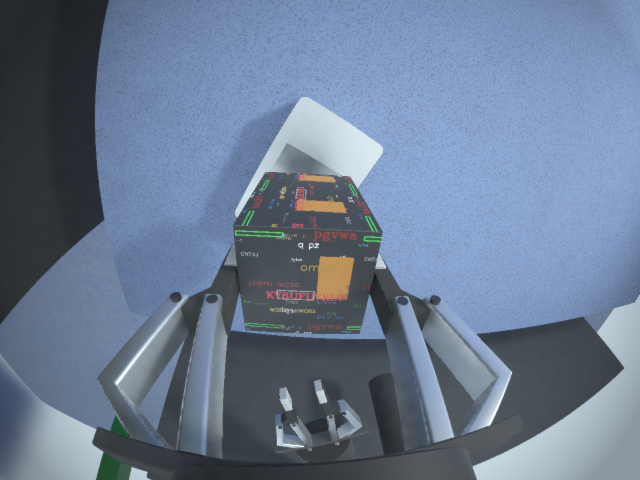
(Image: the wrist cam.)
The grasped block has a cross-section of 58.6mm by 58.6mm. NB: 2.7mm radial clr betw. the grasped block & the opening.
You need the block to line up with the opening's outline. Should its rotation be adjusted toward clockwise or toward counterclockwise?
It should be adjusted toward clockwise.
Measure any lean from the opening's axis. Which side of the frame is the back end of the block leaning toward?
Left
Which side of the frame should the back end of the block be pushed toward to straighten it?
Right
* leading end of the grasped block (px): [305, 212]
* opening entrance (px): [300, 192]
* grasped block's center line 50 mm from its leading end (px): [305, 246]
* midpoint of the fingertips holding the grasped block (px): [304, 256]
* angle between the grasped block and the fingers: 2 deg
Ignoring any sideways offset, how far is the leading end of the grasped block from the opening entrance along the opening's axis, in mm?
Hard to tell from this far: about 25 to 50 mm. A closer look would help.
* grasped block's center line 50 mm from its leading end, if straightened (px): [308, 247]
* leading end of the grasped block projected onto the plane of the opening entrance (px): [304, 193]
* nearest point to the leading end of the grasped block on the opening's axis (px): [300, 211]
